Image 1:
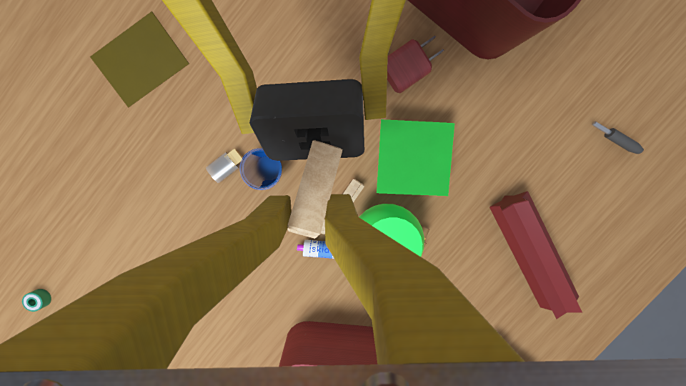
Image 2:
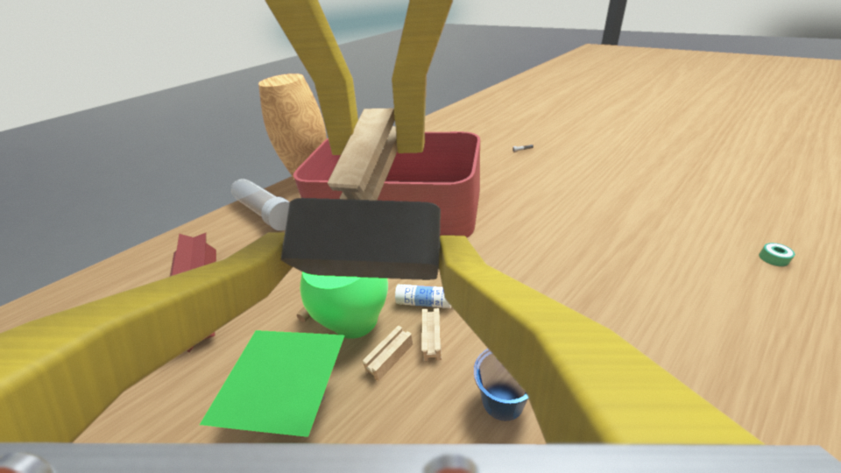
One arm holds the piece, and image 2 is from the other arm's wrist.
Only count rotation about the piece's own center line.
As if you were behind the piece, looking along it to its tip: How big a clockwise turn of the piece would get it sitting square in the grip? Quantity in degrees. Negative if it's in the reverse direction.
-12
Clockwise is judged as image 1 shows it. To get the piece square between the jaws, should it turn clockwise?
No
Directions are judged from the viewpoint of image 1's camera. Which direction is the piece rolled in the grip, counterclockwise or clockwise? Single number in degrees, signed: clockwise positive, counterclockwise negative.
12
